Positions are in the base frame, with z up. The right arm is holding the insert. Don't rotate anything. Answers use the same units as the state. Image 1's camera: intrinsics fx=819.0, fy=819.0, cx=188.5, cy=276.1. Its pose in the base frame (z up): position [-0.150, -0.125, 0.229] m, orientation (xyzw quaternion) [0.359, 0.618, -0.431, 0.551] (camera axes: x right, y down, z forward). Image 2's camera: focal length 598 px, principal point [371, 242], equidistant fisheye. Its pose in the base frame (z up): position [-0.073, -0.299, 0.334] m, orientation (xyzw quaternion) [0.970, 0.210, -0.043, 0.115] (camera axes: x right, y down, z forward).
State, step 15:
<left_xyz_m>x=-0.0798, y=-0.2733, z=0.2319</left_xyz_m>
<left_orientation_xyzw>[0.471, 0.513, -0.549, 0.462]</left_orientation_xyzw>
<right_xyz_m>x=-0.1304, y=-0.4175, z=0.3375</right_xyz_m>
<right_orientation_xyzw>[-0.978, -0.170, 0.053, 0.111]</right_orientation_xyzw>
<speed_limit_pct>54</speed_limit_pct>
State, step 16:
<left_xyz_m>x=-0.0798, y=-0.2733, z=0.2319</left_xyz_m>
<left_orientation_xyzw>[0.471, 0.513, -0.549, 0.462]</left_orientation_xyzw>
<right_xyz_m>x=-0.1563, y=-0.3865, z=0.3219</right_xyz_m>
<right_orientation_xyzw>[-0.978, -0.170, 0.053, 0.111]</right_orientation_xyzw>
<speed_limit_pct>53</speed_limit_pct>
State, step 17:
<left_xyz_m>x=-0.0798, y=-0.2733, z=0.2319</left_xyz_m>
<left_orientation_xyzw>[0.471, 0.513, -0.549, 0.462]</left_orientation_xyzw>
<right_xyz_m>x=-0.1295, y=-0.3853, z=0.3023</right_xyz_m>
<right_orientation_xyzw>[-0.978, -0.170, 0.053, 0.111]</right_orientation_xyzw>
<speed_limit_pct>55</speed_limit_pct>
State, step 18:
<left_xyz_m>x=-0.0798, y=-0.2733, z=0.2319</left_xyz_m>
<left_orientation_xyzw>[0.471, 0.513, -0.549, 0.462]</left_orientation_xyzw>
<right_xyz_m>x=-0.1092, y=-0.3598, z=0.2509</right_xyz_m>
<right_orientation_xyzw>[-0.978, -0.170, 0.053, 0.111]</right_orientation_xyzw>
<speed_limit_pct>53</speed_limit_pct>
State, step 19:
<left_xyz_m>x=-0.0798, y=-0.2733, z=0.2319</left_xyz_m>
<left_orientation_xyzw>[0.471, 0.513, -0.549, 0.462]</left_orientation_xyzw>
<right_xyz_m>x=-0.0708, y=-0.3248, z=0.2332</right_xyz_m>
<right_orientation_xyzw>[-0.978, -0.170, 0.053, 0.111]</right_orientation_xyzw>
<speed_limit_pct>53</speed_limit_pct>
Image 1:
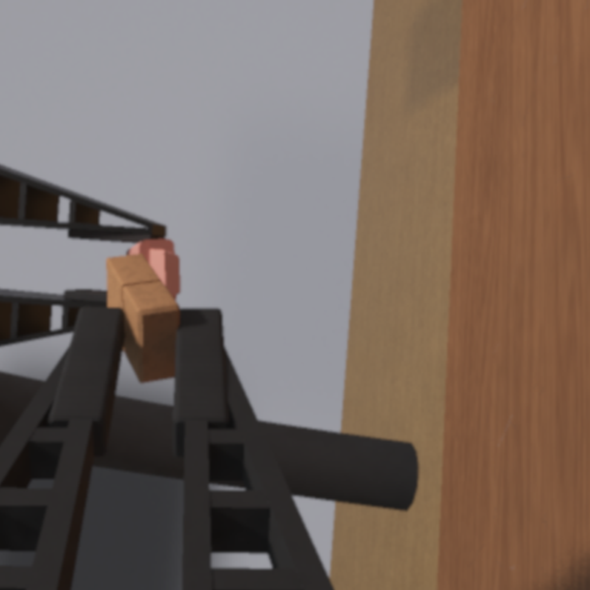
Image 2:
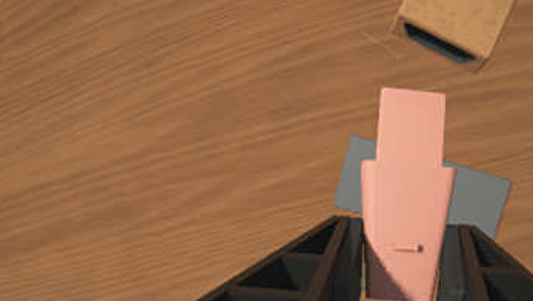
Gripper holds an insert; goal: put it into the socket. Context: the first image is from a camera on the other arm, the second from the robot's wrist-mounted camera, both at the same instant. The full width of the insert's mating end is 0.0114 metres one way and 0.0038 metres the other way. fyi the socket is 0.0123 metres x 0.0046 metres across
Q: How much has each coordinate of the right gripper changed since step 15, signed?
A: x=0.0596, y=0.0927, z=-0.1043
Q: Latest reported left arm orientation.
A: [0.471, 0.513, -0.549, 0.462]
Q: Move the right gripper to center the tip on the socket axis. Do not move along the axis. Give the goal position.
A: x=-0.0696, y=-0.3206, z=0.2446
